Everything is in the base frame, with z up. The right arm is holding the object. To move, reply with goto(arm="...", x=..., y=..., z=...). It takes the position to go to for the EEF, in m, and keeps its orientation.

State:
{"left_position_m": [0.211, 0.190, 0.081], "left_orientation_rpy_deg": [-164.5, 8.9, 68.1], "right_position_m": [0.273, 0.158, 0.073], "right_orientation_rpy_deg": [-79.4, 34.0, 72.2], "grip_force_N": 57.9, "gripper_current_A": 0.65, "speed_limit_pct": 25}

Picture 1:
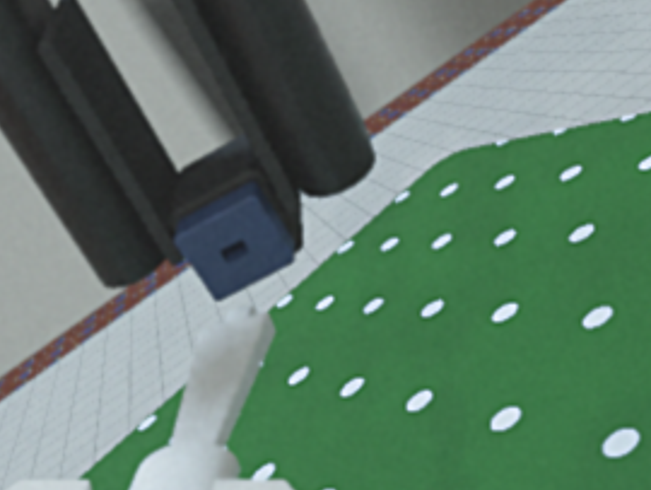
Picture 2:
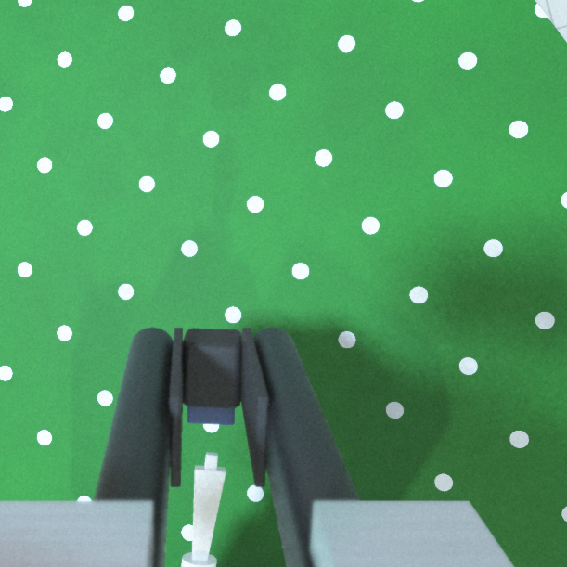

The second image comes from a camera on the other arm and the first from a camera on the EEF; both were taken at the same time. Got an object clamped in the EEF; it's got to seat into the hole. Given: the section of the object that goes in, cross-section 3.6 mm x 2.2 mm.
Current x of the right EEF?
0.273 m

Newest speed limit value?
25%
